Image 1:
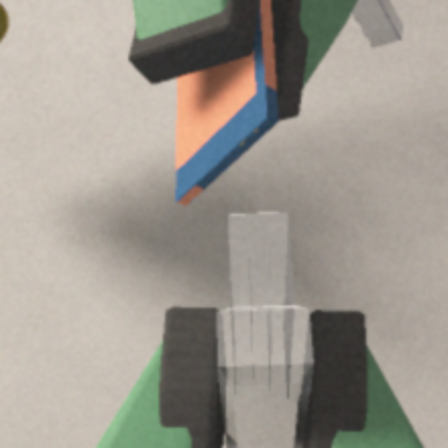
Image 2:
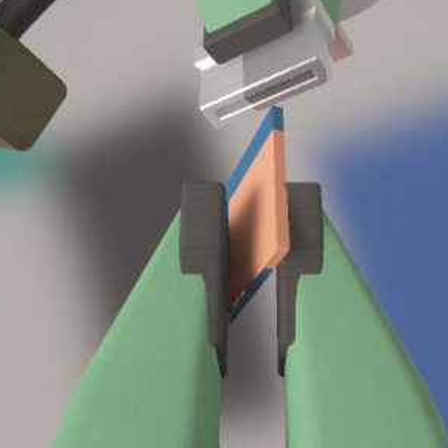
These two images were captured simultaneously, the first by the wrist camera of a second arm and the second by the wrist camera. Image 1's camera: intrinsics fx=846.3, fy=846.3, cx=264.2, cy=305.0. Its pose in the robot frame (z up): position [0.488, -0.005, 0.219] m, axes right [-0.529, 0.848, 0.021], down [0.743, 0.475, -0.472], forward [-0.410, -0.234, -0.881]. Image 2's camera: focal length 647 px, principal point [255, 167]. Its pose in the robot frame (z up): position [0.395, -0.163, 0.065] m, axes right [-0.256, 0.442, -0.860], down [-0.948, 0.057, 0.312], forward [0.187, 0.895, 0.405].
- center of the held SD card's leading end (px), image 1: [224, 165]
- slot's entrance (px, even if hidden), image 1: [258, 274]
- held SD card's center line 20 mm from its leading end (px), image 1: [222, 71]
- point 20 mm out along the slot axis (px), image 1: [253, 164]
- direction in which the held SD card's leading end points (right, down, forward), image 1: [0.04, 0.86, -0.51]
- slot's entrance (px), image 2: [264, 95]
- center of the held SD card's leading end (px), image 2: [252, 148]
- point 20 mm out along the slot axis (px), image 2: [265, 161]
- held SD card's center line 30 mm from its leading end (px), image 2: [252, 278]
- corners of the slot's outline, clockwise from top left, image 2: [214, 112], [311, 70], [316, 78], [220, 119]
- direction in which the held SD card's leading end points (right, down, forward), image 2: [0.00, -0.74, 0.68]
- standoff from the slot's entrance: 0.0198 m
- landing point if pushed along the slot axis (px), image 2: [252, 82]
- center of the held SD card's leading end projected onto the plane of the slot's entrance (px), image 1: [226, 274]
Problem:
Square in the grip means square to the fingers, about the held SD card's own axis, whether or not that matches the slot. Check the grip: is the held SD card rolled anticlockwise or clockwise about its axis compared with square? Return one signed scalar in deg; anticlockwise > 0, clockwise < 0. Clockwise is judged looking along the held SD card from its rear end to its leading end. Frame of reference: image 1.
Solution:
-23
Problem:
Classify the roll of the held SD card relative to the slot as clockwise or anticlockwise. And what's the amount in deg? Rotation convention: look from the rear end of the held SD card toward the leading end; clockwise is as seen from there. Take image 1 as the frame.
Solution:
anticlockwise, 38 degrees
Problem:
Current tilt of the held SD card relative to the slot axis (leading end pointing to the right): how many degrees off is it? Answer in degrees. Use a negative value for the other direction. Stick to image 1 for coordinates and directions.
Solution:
0
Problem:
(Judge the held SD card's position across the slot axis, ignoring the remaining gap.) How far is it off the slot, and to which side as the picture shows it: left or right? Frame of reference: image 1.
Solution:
4.5 mm to the left
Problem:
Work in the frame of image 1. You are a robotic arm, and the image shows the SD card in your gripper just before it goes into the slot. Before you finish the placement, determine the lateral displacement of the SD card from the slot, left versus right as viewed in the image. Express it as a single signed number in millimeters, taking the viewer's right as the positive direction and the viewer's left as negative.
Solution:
-4.5 mm
